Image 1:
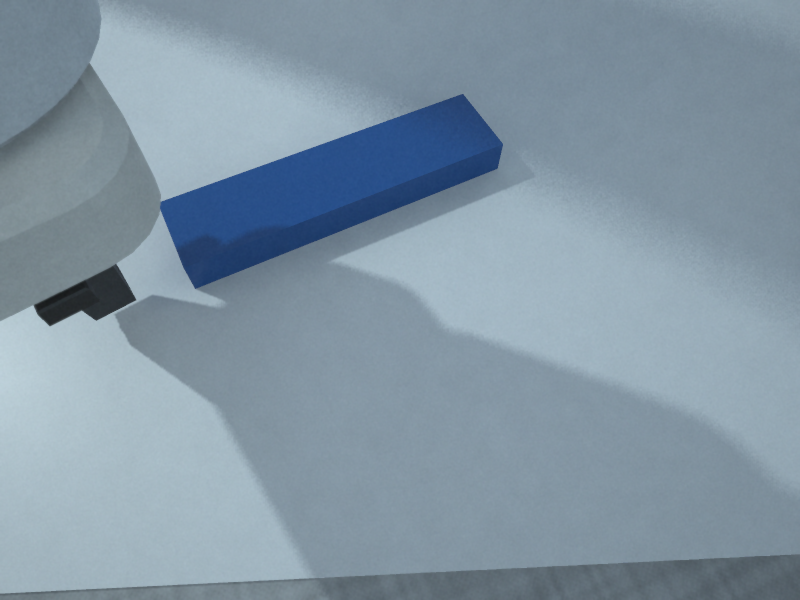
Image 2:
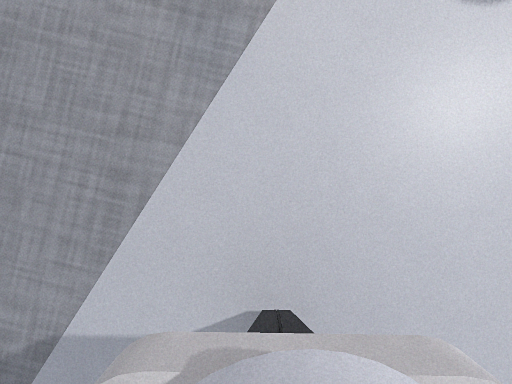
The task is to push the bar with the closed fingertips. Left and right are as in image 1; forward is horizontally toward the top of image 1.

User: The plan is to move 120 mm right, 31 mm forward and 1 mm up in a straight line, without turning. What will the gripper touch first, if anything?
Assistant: The bar
